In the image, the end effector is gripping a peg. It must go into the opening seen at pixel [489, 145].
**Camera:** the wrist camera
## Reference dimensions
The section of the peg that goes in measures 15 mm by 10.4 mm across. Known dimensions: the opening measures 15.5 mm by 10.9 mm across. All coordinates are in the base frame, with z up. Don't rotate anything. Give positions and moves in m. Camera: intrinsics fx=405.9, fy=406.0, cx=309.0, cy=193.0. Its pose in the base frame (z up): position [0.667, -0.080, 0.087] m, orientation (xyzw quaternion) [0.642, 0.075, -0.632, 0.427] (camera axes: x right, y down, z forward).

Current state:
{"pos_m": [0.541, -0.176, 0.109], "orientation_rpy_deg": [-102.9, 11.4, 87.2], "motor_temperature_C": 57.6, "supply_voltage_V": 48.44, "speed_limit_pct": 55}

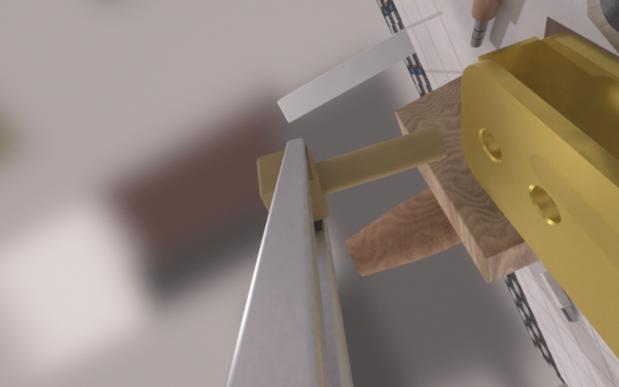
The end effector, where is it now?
[0.541, -0.176, 0.109]
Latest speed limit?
55%
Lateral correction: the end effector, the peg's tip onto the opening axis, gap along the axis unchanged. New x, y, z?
[0.537, -0.190, 0.112]
